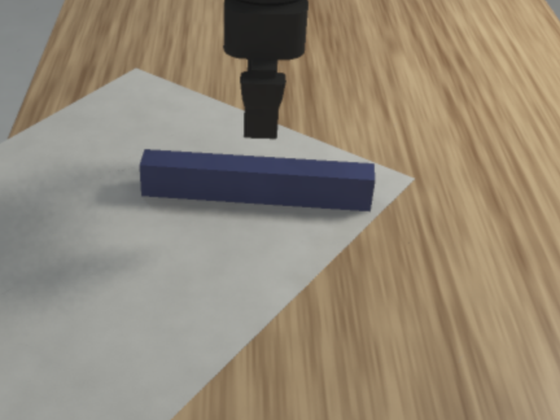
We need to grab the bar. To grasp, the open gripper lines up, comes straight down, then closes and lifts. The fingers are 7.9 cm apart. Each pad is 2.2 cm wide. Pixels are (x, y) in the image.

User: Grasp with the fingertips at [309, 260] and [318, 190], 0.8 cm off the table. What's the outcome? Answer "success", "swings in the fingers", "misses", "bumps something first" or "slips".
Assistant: bumps something first
